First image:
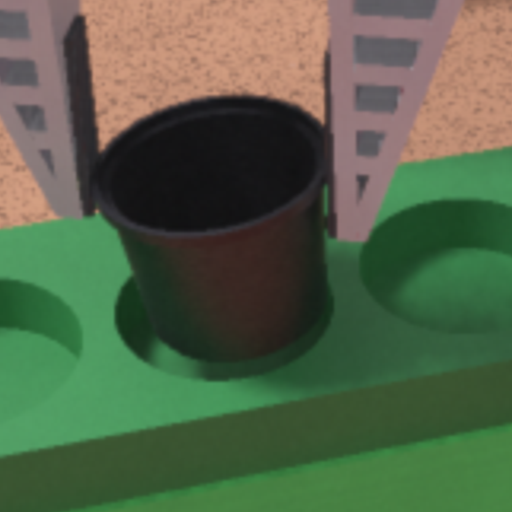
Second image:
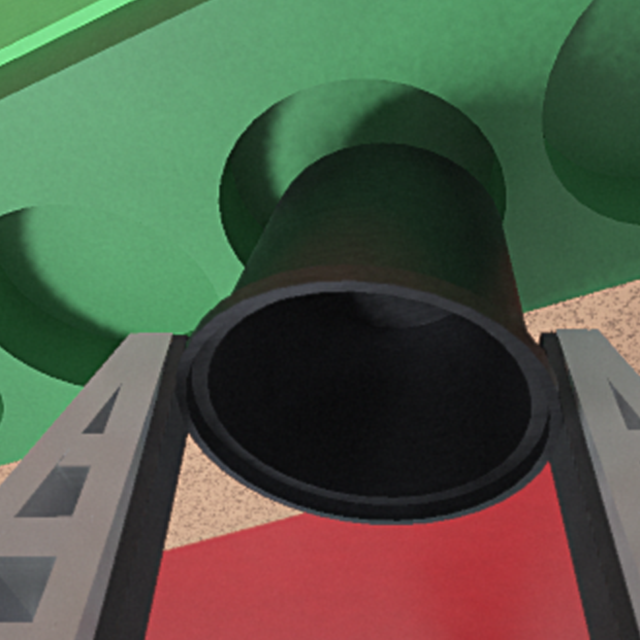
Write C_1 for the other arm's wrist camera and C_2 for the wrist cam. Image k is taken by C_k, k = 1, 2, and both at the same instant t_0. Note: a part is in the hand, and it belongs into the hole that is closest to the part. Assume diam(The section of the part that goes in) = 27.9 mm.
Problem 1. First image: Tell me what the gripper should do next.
Tilt the part's back end 6 degrees right, pivoting on its leading end. Shift the part 3.0 mm away from the camera. Then push it straight in.
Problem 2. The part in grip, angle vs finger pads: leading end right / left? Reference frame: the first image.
right
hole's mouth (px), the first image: [224, 305]
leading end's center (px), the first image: [239, 302]
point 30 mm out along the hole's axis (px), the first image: [214, 152]
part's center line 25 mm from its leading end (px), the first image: [213, 173]
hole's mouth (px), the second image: [362, 215]
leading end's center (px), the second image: [387, 245]
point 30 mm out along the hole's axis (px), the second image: [364, 410]
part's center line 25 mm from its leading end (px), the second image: [366, 407]
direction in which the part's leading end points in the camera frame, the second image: [0.10, -0.70, 0.70]
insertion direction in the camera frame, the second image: [0.00, -0.71, 0.71]
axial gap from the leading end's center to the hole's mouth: 3.0 mm
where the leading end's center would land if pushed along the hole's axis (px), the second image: [386, 230]
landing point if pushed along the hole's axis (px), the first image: [240, 316]
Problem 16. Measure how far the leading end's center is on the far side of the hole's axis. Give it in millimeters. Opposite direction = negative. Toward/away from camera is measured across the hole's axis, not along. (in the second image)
2.4
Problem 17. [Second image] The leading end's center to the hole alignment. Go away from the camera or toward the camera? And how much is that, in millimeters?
toward, 2.4 mm
